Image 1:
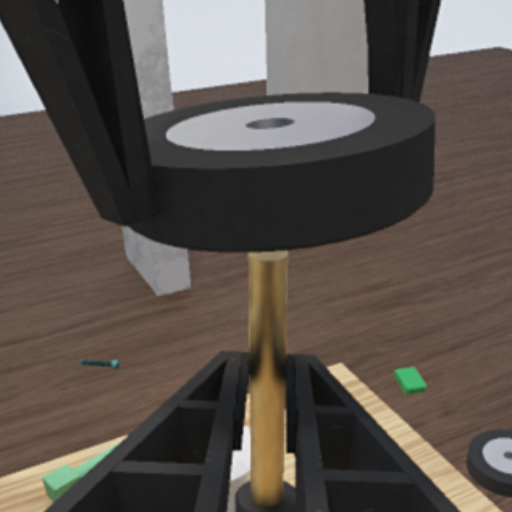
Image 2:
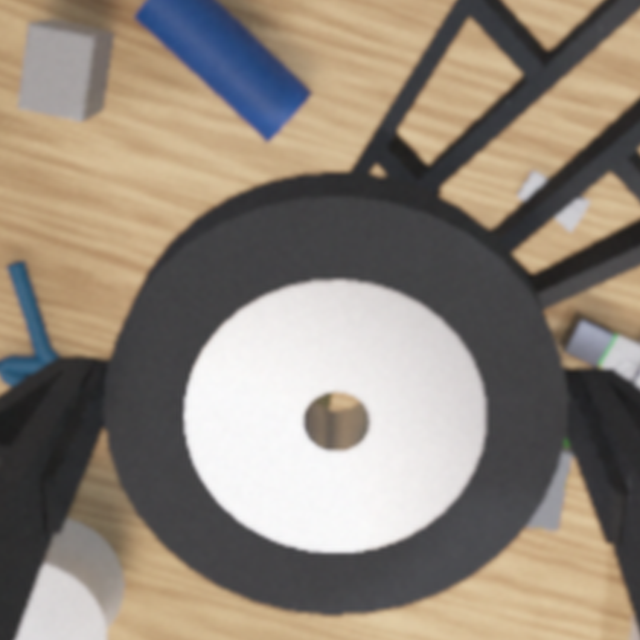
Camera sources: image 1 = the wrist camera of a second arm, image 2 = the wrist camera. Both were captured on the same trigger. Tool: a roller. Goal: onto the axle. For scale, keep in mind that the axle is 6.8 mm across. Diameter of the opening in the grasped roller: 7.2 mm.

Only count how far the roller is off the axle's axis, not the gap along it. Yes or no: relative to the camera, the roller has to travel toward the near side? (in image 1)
No
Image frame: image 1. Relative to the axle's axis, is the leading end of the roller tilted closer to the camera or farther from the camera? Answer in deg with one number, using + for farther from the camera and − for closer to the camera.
1
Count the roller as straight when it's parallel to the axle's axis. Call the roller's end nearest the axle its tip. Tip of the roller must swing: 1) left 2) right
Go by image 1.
1
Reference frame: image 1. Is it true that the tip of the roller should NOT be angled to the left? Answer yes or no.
no
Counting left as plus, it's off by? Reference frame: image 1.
-1.3 mm
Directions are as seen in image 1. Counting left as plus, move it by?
1.3 mm
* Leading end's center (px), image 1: (276, 196)
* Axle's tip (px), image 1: (268, 253)
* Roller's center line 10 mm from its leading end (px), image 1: (270, 129)
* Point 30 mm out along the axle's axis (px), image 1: (269, 66)
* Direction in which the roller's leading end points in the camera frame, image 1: [0.08, 0.87, 0.48]
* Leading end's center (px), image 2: (336, 379)
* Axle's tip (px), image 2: (303, 397)
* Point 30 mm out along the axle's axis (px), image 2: (269, 505)
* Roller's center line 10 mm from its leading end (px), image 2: (336, 418)
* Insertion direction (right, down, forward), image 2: [0.07, -0.35, 0.93]
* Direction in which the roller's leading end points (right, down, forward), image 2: [-0.01, -0.40, 0.91]
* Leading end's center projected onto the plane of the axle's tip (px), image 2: (346, 343)
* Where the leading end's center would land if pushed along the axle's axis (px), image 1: (275, 272)
